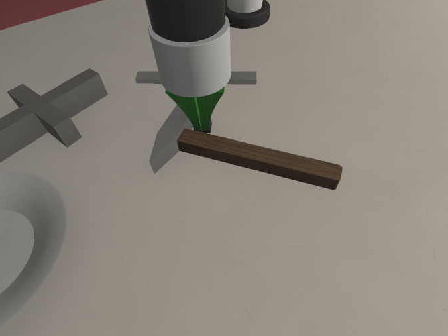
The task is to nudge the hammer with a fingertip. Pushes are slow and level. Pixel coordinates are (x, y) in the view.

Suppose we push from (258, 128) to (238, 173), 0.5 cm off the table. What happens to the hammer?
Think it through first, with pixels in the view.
In the view, it goes mostly down.
The center of mass is at (182, 136). Projected to the push's height, it's at (183, 140).
The push's line passes right of the center of mass.
Pushing down, right of the center of mass, turns it clockwise.
Answer: It slides, and turns clockwise by about 30° (seen from above).
